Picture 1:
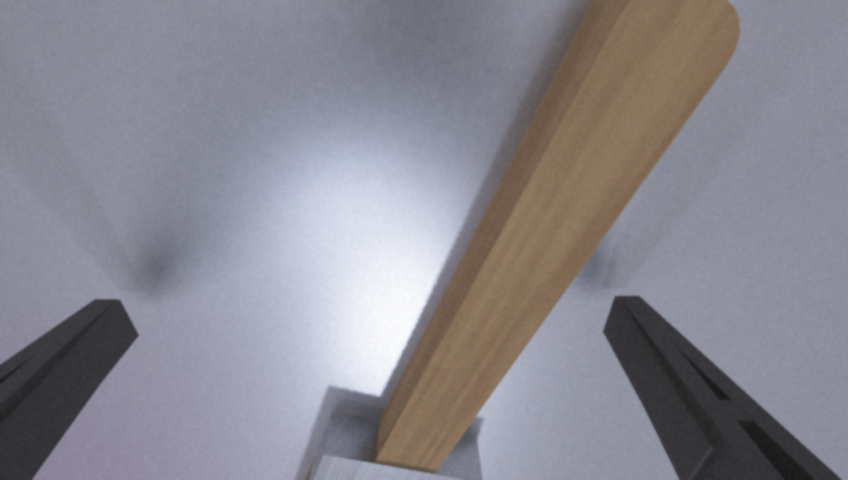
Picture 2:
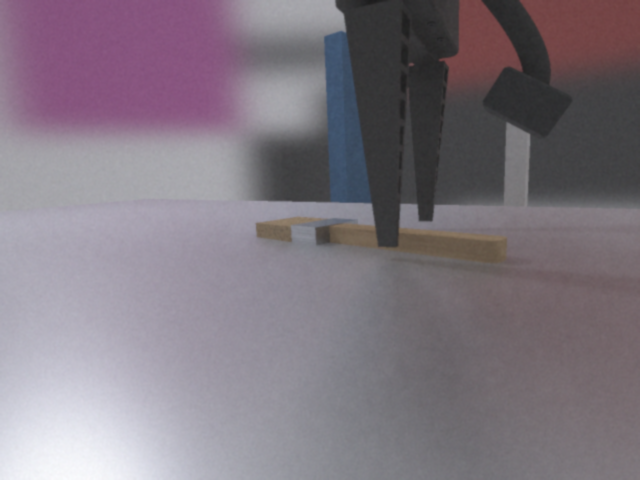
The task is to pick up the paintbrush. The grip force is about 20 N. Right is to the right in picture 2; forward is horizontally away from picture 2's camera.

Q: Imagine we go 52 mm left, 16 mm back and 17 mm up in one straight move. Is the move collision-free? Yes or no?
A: Yes
